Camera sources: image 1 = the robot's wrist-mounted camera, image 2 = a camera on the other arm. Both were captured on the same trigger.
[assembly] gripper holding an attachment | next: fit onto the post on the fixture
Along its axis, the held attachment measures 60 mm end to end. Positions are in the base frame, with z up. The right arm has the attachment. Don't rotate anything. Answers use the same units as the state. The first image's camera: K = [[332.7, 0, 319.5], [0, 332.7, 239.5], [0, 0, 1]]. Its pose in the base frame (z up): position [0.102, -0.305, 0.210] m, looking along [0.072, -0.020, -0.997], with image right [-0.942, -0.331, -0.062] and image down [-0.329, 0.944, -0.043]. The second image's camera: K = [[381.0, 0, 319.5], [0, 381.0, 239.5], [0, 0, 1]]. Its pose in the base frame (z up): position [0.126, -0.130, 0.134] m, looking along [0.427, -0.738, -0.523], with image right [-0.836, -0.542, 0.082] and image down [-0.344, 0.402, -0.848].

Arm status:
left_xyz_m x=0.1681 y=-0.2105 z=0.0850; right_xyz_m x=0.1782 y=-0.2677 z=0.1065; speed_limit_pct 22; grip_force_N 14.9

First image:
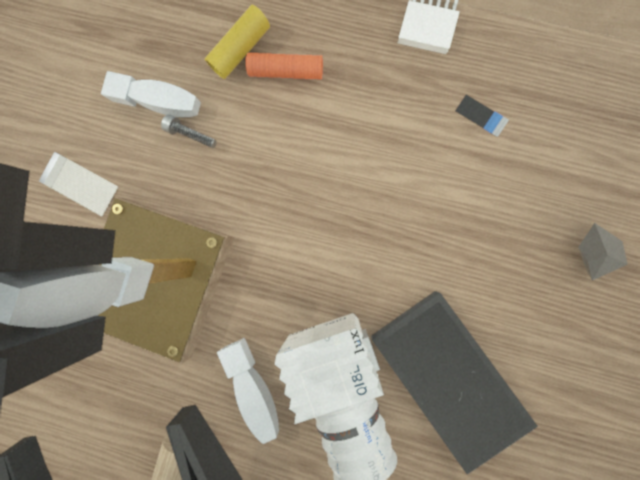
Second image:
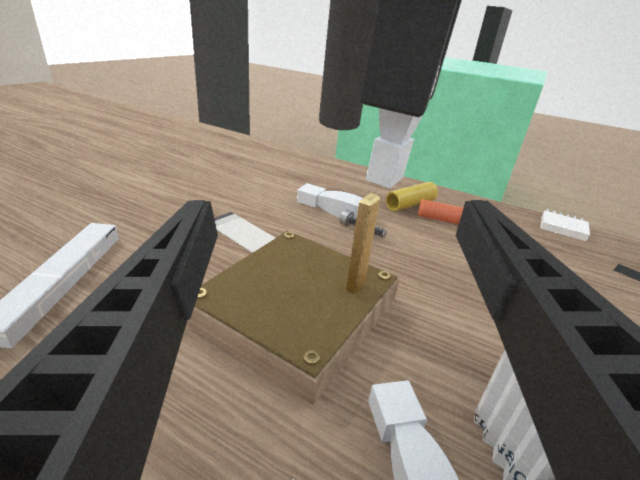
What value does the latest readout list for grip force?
14.9 N
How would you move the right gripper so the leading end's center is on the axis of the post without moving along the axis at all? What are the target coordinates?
x=0.1832 y=-0.2680 z=0.1065
